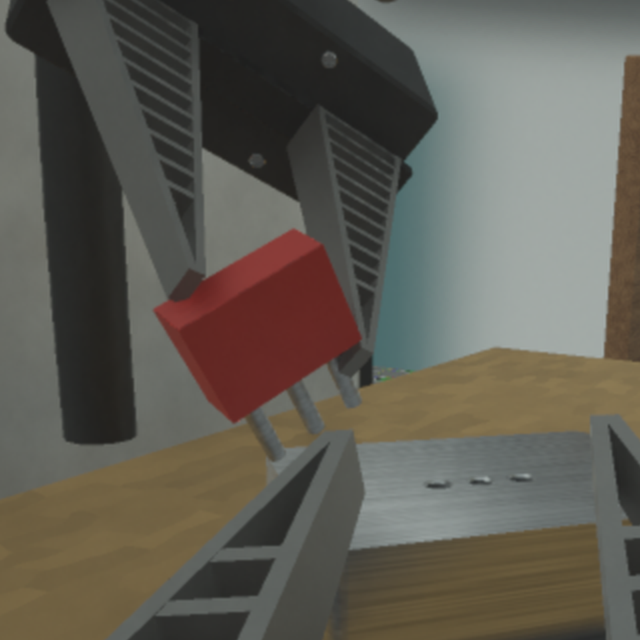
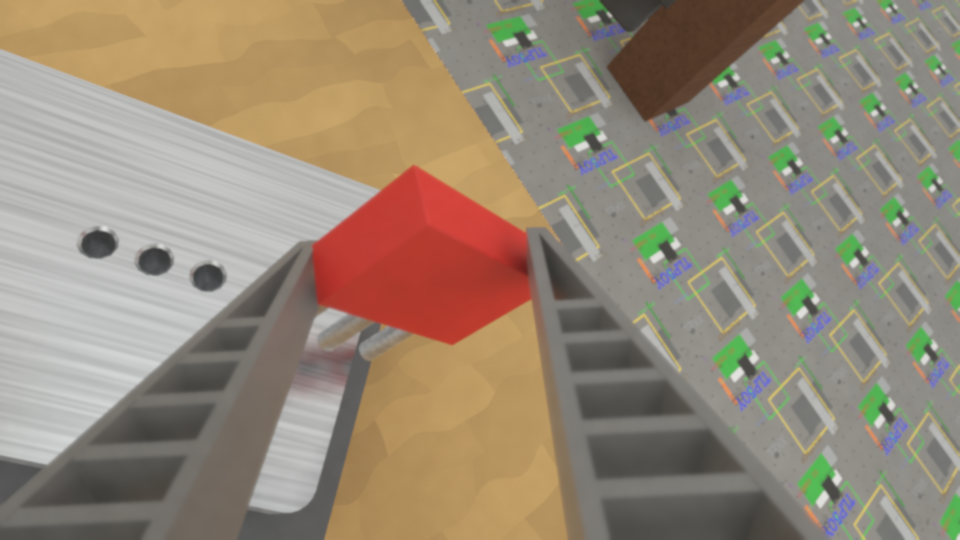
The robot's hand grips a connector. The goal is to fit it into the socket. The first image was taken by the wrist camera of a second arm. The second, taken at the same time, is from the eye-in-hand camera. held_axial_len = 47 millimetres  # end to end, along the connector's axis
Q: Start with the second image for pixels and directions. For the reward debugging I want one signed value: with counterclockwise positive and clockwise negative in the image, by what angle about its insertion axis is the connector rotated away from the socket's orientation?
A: 16°
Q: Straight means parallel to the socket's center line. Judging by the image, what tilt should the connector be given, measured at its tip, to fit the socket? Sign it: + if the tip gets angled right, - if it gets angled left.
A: 29°
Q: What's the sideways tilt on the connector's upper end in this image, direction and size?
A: Right, 29°
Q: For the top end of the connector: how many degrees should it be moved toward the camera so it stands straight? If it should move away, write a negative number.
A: +17°
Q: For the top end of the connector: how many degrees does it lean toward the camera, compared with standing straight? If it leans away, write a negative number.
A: -17°
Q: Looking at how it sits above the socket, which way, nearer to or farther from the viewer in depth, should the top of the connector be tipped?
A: Toward the viewer
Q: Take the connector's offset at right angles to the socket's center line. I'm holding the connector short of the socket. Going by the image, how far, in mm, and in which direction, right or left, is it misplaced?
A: 37.7 mm, right
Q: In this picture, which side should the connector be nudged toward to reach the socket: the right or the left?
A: It should be nudged toward the left.
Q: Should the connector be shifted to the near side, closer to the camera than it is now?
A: No
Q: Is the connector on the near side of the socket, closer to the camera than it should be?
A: Yes
